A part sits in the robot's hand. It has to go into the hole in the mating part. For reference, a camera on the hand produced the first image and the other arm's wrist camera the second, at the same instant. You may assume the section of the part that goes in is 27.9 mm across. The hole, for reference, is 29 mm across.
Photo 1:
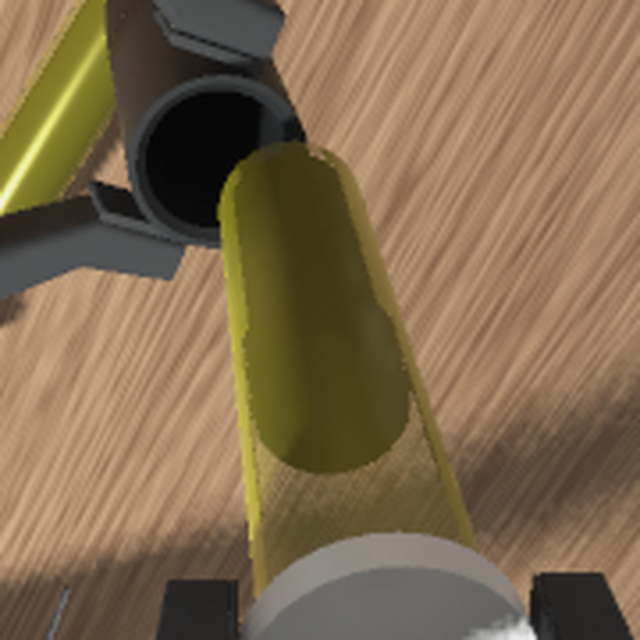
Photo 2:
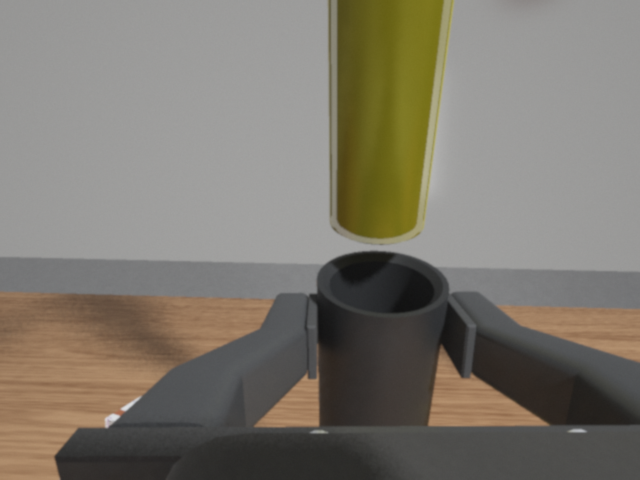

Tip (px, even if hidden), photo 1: (290, 209)
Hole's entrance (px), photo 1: (219, 164)
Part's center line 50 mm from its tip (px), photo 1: (314, 322)
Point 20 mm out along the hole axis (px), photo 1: (231, 206)
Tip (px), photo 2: (376, 224)
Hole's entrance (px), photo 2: (381, 278)
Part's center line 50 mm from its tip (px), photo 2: (387, 32)
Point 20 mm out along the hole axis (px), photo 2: (385, 210)
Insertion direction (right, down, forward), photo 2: [0.01, 0.91, 0.41]
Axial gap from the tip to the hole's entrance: 11.0 mm
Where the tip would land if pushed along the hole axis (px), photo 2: (374, 256)
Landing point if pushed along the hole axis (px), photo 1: (282, 186)
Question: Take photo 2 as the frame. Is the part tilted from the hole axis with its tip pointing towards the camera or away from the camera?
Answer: Away
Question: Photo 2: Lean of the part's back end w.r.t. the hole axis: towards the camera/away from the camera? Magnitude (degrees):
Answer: Towards, 5.2°
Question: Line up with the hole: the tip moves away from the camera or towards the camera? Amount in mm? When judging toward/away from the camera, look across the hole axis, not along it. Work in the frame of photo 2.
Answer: Towards, 13.5 mm
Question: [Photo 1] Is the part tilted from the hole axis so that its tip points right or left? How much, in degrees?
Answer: Right, 3.6°
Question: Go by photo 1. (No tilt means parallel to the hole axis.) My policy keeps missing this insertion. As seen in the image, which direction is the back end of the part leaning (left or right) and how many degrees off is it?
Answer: Left, 3.6 degrees
